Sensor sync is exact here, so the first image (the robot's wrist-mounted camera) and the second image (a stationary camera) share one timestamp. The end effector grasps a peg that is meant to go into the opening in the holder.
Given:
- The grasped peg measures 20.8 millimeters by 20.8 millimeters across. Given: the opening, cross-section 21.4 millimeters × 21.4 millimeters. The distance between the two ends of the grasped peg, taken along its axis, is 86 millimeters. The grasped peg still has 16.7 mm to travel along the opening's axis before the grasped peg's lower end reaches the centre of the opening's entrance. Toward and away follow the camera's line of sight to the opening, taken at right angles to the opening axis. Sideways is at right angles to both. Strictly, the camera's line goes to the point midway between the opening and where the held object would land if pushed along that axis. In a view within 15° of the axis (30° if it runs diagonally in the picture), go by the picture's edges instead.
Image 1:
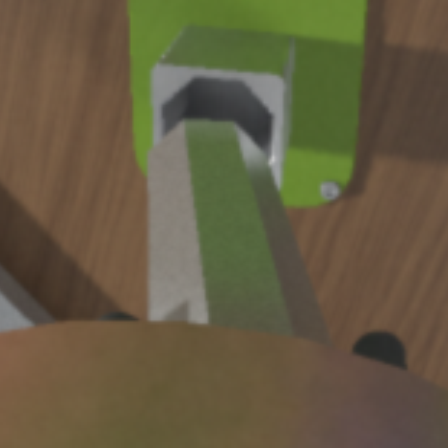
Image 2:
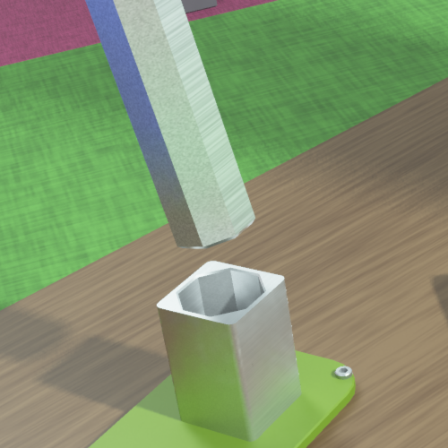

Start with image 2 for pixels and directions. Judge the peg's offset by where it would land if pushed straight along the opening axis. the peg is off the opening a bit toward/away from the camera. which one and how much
away, 2.0 mm

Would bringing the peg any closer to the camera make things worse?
No

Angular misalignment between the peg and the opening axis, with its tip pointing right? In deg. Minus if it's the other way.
+9

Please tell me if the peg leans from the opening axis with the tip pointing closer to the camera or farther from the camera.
Closer

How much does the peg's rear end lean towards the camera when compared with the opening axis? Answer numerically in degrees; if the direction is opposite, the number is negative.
-6

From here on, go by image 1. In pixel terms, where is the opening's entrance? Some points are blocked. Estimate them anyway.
[217, 133]

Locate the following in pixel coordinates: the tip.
[207, 175]

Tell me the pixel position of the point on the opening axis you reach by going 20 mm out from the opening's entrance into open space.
[204, 168]

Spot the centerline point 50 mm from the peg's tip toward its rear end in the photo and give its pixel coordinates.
[228, 295]

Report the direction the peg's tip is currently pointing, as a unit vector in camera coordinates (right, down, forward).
[-0.24, -0.47, 0.85]

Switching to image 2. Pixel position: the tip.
[215, 230]

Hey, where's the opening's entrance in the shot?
[220, 291]

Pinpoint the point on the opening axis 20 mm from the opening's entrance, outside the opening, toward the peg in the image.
[208, 223]

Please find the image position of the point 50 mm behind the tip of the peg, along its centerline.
[149, 46]

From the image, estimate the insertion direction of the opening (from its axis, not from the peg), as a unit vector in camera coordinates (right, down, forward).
[0.15, 0.83, 0.53]

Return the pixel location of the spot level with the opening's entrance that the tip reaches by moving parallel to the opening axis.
[225, 286]

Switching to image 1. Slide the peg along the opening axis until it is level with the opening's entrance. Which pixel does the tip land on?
[218, 145]
